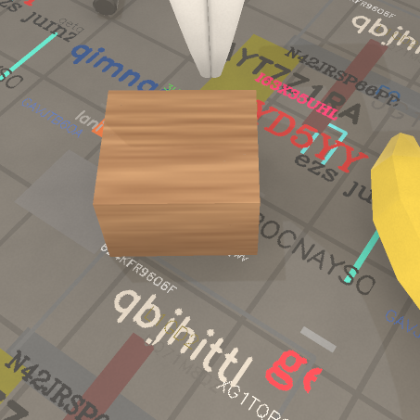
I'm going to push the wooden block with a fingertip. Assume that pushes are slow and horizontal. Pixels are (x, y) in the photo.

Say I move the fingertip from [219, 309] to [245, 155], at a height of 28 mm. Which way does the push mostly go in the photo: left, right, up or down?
up

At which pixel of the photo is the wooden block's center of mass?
[183, 173]

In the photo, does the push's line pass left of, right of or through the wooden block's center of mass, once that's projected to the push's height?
Right of it

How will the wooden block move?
It slides, and turns counterclockwise by about 35° (seen from above).
